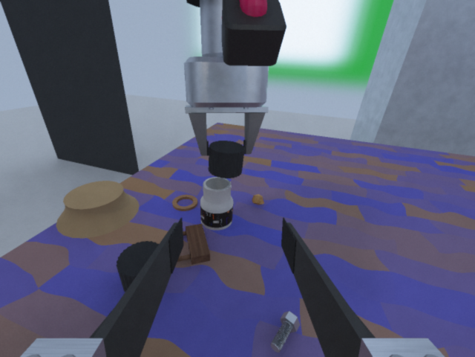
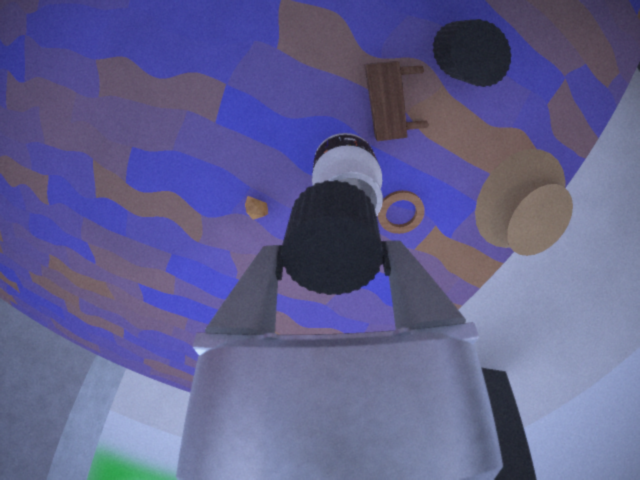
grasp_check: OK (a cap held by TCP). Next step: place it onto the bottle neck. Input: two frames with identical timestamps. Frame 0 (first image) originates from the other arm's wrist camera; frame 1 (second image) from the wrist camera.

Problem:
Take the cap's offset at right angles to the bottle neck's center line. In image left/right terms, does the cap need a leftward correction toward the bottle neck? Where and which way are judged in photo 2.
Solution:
No
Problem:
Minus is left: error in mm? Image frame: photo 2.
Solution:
-9.0 mm
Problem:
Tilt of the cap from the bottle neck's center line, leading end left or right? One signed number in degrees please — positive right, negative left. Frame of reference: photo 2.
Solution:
2
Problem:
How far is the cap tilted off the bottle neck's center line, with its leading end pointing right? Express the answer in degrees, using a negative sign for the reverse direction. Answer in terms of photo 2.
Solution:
2
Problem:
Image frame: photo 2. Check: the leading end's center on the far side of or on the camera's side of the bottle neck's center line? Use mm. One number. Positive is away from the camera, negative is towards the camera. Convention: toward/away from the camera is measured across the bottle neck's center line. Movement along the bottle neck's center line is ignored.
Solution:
-2.5
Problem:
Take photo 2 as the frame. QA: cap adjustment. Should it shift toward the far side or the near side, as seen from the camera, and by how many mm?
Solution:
Far side, 2.5 mm
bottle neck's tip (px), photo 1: (217,183)
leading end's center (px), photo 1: (225,170)
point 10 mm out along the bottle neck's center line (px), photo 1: (217,176)
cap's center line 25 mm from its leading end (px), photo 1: (226,150)
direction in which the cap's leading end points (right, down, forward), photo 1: [-0.09, 0.87, 0.48]
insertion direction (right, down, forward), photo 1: [-0.05, 0.88, 0.47]
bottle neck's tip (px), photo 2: (350,202)
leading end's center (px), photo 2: (333,218)
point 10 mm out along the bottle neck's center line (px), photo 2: (351,212)
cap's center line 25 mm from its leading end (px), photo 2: (332,252)
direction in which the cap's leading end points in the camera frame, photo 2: [0.07, -0.60, 0.80]
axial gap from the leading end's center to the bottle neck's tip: 18.6 mm
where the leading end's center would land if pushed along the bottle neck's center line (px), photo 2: (332,199)
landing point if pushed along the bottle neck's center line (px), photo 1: (224,183)
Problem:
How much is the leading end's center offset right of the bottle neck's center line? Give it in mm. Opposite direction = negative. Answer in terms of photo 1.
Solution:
9.3
